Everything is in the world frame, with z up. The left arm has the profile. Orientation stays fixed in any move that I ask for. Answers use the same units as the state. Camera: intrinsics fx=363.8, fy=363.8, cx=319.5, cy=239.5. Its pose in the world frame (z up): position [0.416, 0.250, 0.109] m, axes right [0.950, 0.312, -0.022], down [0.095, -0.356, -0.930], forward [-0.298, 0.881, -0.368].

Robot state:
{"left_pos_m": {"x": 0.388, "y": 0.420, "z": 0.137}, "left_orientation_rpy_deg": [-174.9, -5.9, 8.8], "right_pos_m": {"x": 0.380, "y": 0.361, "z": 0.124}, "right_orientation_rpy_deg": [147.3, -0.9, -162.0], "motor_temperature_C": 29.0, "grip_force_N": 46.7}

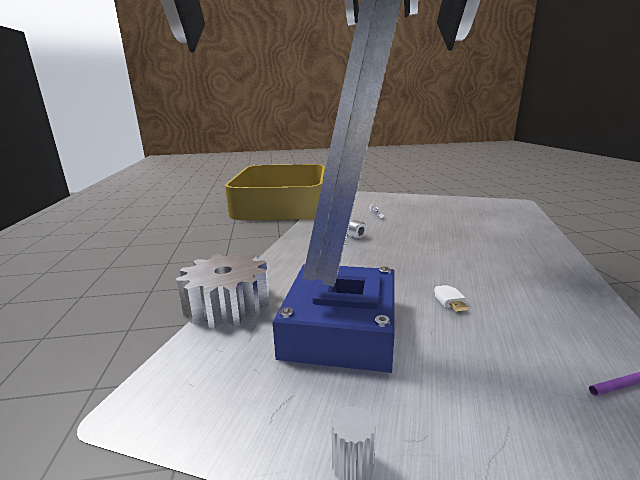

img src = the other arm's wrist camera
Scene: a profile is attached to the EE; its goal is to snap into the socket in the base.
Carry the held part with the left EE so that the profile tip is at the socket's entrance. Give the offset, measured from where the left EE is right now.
{"x": 0.010, "y": 0.017, "z": -0.011}
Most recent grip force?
46.7 N
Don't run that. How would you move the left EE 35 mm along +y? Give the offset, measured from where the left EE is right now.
{"x": 0.000, "y": 0.035, "z": 0.000}
